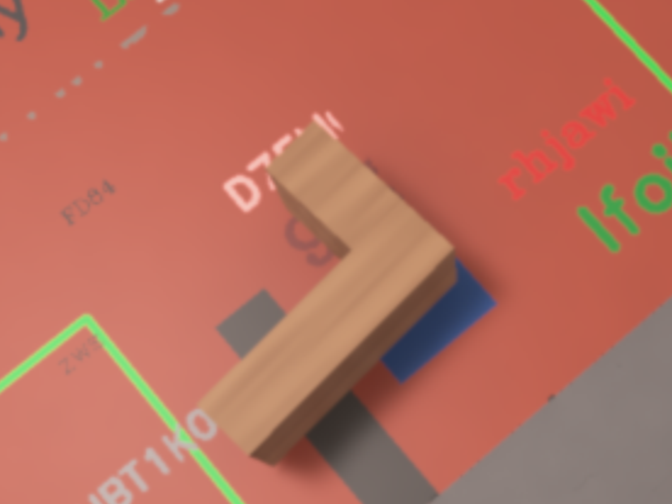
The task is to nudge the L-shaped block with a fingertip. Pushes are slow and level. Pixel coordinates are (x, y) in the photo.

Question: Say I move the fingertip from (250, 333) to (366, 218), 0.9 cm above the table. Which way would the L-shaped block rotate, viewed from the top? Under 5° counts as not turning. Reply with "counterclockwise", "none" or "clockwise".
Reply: clockwise
